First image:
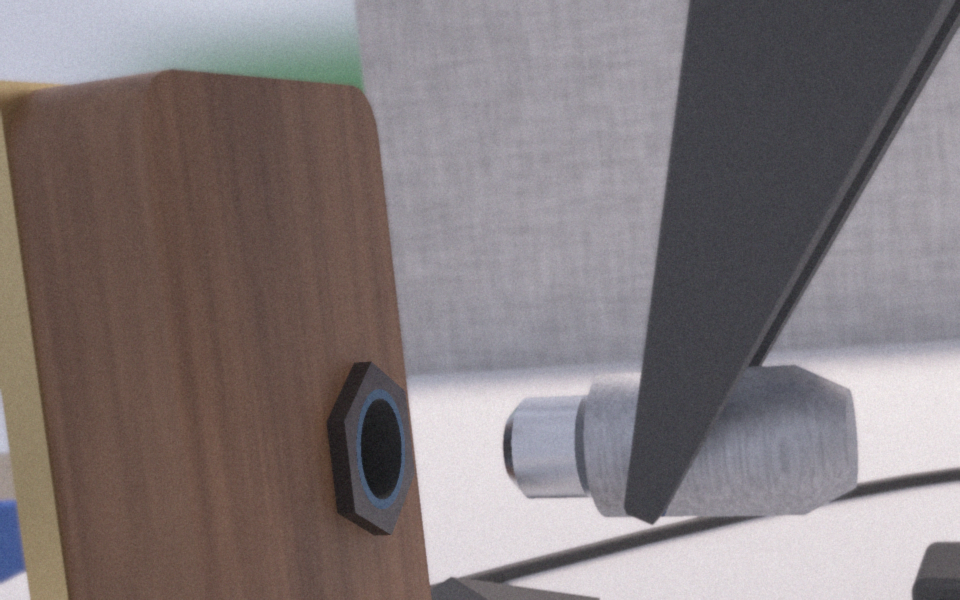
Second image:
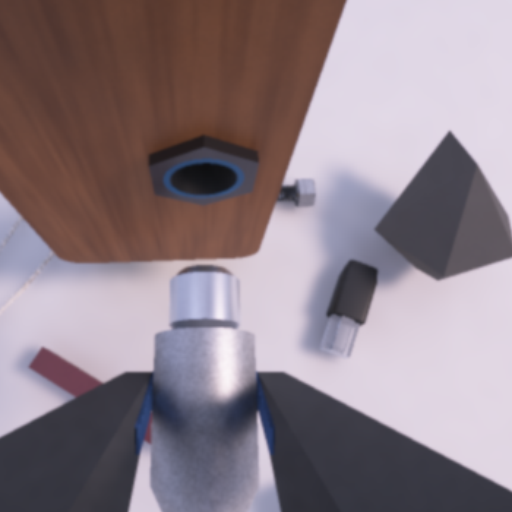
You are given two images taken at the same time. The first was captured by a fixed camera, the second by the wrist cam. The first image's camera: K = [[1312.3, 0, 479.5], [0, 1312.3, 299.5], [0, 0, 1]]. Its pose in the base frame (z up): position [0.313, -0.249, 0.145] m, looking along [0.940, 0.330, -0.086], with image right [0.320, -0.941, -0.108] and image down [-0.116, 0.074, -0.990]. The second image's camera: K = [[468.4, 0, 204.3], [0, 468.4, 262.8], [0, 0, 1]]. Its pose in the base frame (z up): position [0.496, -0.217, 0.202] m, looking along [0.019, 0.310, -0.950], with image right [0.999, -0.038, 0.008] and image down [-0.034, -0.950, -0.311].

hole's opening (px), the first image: [381, 448]
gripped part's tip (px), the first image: [515, 448]
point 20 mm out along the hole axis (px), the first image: [503, 443]
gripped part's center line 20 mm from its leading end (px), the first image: [644, 444]
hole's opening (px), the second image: [203, 180]
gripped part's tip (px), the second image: [204, 272]
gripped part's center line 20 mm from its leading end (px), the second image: [204, 365]
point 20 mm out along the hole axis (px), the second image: [207, 262]
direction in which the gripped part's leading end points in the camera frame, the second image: [0.00, -0.95, 0.31]
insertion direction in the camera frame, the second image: [-0.04, -0.95, 0.31]
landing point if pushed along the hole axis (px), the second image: [201, 181]
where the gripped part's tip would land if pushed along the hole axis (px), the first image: [380, 453]
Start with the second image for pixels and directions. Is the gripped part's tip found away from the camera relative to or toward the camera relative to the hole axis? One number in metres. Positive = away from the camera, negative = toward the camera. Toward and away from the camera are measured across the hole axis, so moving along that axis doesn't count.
0.0006
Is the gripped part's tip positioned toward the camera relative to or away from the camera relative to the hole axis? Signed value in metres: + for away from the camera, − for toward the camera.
0.0006
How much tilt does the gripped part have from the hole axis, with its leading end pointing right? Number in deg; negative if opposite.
2
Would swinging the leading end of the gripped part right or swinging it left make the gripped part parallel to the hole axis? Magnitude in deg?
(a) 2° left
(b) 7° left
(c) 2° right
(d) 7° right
a
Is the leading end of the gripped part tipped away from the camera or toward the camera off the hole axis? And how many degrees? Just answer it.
0°
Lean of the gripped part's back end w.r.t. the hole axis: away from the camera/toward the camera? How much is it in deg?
0°
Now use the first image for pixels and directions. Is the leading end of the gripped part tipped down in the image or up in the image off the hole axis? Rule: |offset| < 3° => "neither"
neither
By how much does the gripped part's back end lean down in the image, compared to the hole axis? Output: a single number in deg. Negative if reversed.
0
